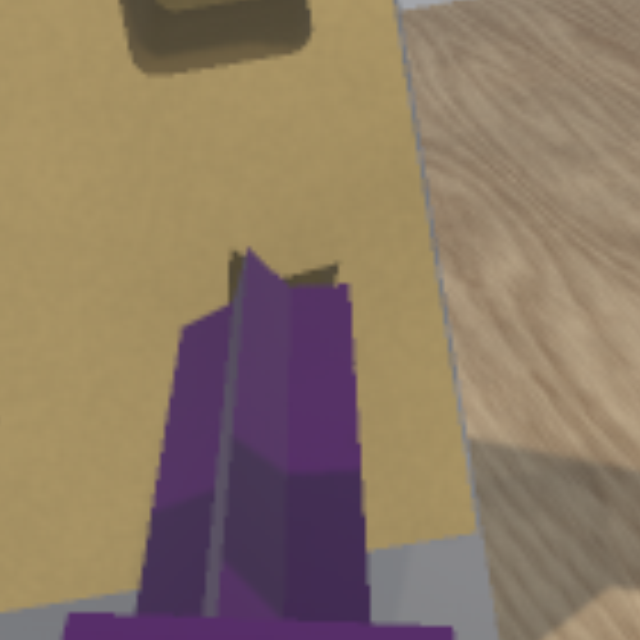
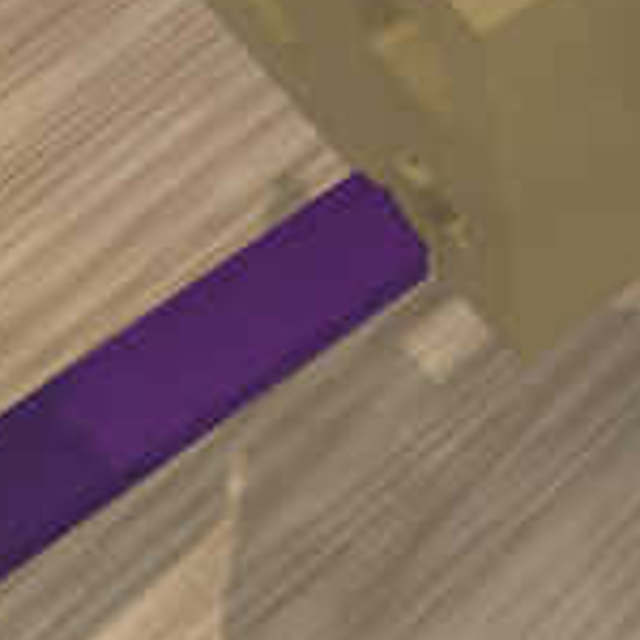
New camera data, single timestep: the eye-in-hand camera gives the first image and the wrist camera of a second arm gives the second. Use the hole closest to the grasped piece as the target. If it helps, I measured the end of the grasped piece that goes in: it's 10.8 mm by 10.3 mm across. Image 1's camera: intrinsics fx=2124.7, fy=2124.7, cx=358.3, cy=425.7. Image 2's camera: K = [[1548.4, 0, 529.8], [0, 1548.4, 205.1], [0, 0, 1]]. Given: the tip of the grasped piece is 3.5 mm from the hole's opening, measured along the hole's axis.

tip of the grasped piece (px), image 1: (273, 330)
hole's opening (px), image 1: (274, 327)
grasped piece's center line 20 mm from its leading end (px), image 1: (268, 452)
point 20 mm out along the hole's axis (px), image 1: (275, 432)
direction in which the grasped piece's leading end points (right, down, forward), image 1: [-0.02, -0.37, 0.93]
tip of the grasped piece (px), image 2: (399, 219)
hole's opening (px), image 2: (434, 201)
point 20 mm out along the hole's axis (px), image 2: (236, 340)
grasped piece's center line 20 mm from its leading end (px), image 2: (197, 361)
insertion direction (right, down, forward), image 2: [0.78, -0.56, 0.27]
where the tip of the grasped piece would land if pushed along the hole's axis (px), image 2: (433, 196)
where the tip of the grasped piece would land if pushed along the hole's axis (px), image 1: (272, 314)

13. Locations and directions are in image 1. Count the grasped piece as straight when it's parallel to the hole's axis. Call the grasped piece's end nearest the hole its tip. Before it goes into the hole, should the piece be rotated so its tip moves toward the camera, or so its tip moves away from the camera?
It should be rotated so its tip moves away from the camera.

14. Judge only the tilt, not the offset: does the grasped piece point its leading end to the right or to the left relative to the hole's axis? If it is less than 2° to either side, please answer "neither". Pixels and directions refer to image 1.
neither

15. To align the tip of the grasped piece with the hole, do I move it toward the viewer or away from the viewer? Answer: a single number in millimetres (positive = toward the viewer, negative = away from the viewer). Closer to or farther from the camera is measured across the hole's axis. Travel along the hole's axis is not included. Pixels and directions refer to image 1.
-0.9

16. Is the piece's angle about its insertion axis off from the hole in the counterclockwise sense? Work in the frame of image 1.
No.

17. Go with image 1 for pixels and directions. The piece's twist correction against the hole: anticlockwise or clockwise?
The twist correction is anticlockwise.
